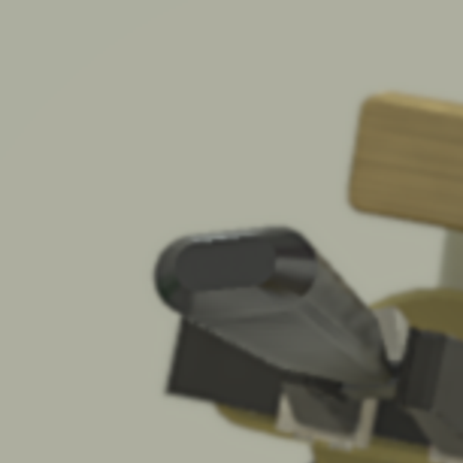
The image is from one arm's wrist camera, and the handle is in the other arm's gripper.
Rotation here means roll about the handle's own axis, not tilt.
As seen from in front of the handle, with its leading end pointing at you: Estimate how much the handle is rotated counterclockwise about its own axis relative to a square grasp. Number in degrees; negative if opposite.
16

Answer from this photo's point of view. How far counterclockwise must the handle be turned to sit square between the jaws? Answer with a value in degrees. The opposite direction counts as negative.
-16

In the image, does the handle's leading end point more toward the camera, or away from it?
Toward
